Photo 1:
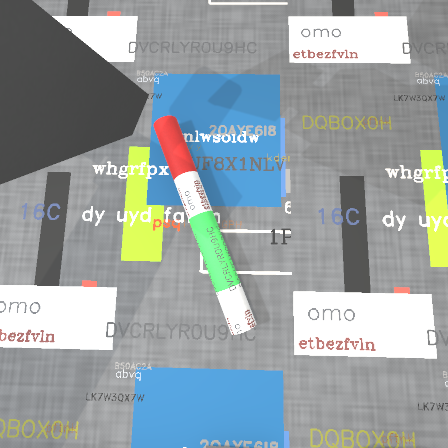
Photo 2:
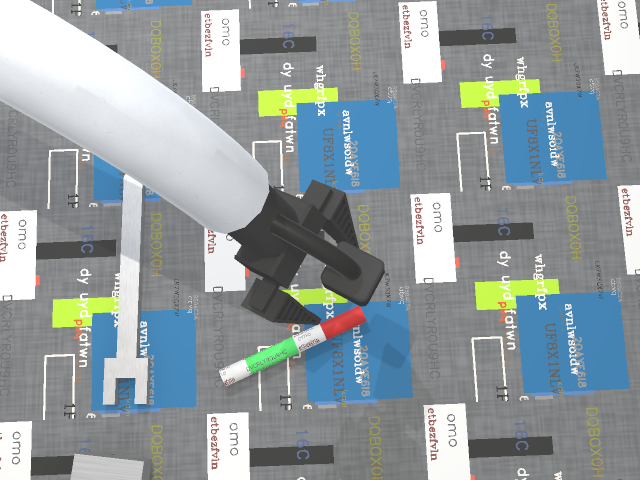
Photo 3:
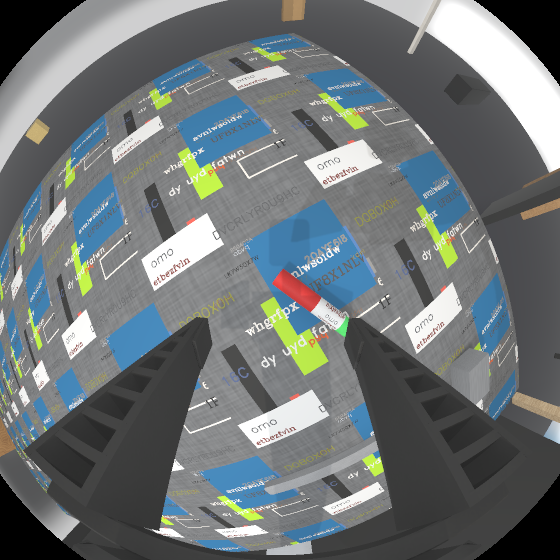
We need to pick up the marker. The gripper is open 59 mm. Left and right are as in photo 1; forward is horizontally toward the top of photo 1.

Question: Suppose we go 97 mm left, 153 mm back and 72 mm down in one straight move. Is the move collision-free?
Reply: Yes
